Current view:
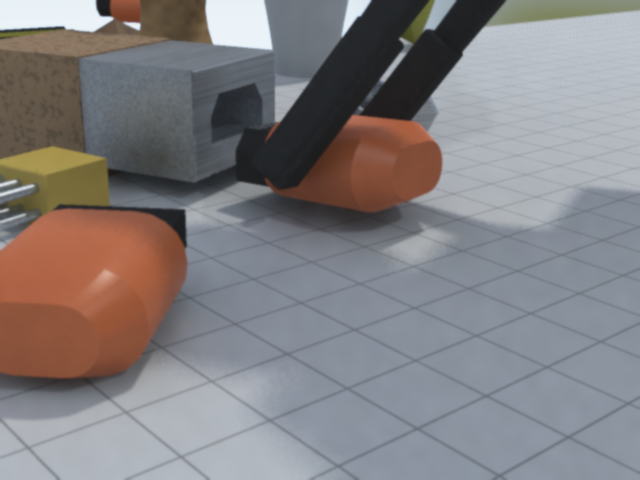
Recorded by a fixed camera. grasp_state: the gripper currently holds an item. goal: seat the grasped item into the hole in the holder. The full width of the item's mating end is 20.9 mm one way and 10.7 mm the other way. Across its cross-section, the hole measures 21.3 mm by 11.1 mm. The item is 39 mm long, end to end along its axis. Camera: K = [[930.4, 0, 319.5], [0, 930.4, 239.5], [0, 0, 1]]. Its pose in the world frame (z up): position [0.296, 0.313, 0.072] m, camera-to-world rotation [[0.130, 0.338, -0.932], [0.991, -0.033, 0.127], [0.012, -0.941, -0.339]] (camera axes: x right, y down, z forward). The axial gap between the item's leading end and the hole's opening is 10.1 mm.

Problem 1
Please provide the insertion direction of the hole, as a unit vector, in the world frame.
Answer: [-0.57, -0.82, 0.00]

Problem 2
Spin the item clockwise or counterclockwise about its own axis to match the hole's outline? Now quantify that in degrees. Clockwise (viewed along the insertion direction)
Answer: counterclockwise, 2°

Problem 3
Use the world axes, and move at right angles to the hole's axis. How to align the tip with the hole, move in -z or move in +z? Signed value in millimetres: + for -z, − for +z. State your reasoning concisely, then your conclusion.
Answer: Move down in the image ≈ -6.6 mm, along [0.22, -0.15, -0.96]
Move away from the camera ≈ 1.9 mm, along [-0.79, 0.55, -0.26]
z: -6.6 × -0.96 + 1.9 × -0.26 = 5.8 mm
So: -5.8

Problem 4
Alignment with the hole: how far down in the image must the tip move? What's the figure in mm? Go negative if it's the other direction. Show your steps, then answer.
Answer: Tip at (269, 148), hole at (237, 113)
Gap along the axis ≈ 10.1 mm
Pushed straight in, it lands at (229, 142)
Its miss has a component of 30.4 px down in the image
Scale that way ≈ 4.57 px/mm
Offset = 30.4 / 4.57 = 6.7 mm
So: -6.7

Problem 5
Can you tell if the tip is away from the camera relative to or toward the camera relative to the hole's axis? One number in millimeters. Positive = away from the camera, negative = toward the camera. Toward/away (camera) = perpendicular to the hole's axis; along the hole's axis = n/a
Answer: -1.9

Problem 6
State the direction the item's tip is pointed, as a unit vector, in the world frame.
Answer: [-0.74, -0.67, -0.07]

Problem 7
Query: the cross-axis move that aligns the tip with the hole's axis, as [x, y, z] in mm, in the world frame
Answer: [-3.0, 2.0, 5.9]

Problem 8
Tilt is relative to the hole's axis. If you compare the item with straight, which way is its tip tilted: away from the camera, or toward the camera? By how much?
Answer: Away from the camera, 14 degrees

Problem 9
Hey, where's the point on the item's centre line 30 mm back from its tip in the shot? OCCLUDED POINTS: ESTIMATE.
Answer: (381, 164)

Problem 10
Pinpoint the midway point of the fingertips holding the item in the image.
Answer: (314, 168)

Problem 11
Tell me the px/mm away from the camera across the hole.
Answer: 2.4

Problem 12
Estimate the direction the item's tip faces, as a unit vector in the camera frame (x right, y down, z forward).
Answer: [-0.76, -0.17, 0.63]

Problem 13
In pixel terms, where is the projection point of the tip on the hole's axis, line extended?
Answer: (277, 118)
